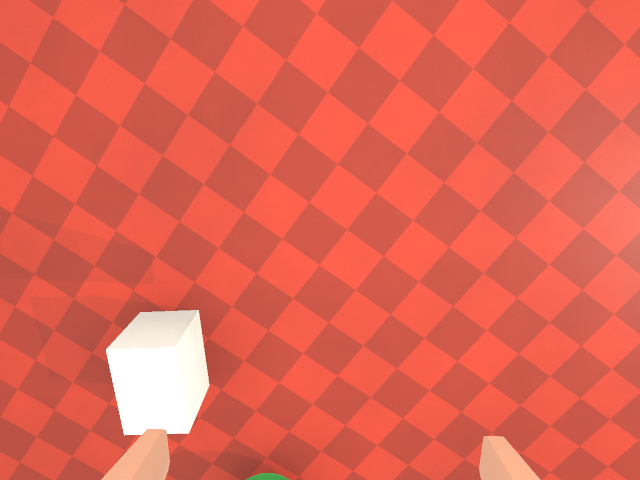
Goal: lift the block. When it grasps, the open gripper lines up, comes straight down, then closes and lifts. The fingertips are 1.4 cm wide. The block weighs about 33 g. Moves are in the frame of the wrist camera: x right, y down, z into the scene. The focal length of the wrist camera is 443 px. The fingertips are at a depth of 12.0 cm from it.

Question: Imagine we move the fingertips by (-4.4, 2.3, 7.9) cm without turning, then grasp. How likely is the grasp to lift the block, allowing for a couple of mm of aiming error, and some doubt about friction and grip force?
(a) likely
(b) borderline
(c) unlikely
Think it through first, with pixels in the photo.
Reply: Open fingertips: (131, 415) and (319, 419)
Their height above the table: 1.8 cm
Way in: clear.
The fingers overlap it by 1.5 cm from their tips.
They meet a corner or a slope.
That's too steep for friction to hold.
Answer: c
